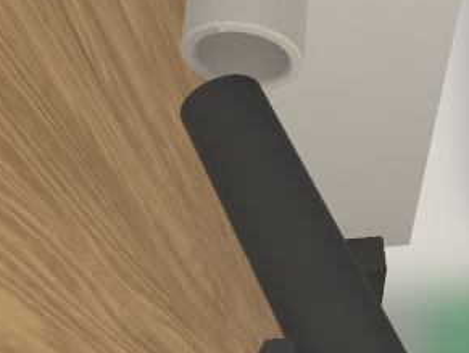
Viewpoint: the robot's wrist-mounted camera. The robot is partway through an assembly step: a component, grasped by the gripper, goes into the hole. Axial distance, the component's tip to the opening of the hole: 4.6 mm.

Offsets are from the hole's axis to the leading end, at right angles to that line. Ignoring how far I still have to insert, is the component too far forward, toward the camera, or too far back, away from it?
It's too far back.
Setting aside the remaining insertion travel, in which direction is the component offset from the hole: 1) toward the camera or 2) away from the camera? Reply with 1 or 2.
2
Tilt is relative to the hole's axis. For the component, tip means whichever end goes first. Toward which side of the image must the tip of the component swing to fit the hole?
Right
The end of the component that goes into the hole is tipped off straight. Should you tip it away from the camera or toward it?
toward
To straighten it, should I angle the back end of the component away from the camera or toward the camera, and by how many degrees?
Away from the camera, 12 degrees
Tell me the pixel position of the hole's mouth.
(243, 60)
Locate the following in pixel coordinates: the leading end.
(222, 104)
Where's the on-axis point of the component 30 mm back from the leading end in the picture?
(313, 282)
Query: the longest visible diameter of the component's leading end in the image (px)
86 px
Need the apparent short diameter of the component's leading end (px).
50 px
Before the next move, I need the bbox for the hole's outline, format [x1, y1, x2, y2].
[196, 33, 288, 84]
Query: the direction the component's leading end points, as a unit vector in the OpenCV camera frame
[-0.49, -0.79, 0.36]
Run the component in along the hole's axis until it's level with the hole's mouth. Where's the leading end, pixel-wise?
(225, 76)
